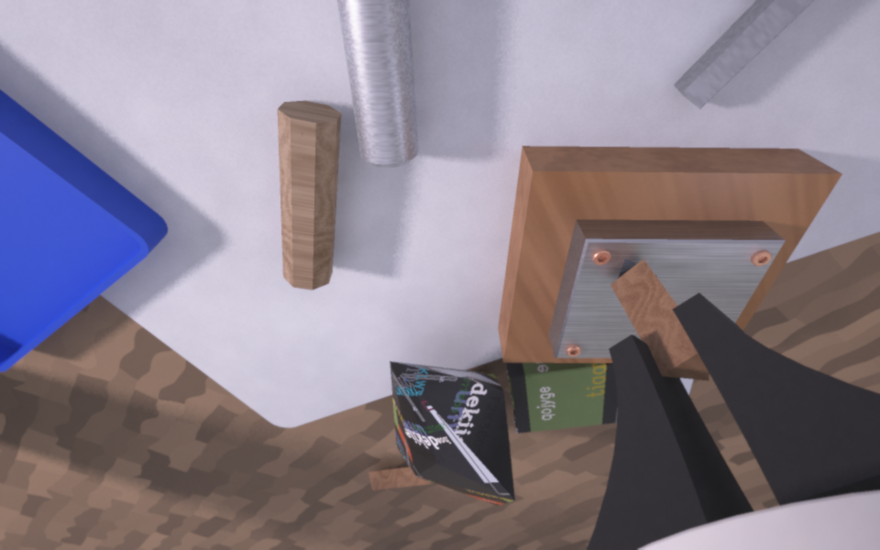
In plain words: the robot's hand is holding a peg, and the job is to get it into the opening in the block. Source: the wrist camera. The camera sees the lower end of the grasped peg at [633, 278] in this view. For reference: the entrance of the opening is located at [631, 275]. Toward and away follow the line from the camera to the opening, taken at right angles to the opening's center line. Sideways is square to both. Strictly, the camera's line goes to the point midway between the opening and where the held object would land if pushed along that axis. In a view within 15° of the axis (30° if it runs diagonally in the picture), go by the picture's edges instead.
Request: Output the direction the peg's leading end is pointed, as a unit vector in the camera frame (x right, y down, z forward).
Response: [-0.01, -0.57, 0.82]
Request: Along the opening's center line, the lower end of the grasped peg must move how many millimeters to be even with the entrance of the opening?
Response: 2.3 mm
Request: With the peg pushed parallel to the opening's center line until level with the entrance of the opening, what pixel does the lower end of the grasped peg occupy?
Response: [631, 273]
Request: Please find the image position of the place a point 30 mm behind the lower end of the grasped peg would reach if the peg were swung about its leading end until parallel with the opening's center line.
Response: [677, 352]
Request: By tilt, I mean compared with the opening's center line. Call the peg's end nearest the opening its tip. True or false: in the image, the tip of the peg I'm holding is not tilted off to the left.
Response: False
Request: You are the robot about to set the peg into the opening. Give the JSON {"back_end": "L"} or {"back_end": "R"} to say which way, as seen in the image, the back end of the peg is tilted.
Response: {"back_end": "R"}
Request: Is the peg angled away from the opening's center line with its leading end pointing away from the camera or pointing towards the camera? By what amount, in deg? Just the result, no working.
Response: Away, 2°
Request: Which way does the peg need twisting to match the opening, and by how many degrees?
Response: Counterclockwise, 38°
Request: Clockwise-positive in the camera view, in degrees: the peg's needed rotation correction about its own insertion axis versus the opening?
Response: -38°
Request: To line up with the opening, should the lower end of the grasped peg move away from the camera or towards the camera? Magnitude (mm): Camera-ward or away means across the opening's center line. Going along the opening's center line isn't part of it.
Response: Away, 1.1 mm
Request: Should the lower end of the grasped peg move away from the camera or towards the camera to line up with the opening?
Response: Away
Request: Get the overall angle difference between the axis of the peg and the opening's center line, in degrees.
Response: 3°
